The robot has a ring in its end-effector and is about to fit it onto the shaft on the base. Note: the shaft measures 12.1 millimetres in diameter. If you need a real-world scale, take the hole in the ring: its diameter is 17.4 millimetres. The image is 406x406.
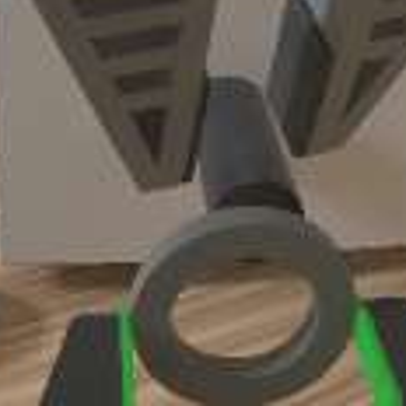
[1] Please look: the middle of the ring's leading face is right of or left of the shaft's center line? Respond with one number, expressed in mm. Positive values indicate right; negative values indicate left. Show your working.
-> Leading end at [240, 299], shaft at [257, 222]
Gap along the axis ≈ 12.3 mm
Pushed straight on, it lands at [230, 252]
Its miss has a component of 33.6 px left
Scale that way ≈ 7.93 px/mm
Offset = 33.6 / 7.93 = 4.2 mm
=> -4.2
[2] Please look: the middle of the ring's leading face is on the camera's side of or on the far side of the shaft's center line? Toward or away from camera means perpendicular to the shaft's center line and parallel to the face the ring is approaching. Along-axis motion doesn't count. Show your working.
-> Leading end at [240, 299], shaft at [257, 222]
Gap along the axis ≈ 12.3 mm
Pushed straight on, it lands at [230, 252]
Its miss has a component of 22.0 px away from the camera
Scale that way ≈ 6.62 px/mm
Offset = 22.0 / 6.62 = 3.3 mm
=> far side
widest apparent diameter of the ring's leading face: 221 px
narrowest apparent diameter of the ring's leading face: 177 px
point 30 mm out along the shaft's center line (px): [291, 346]
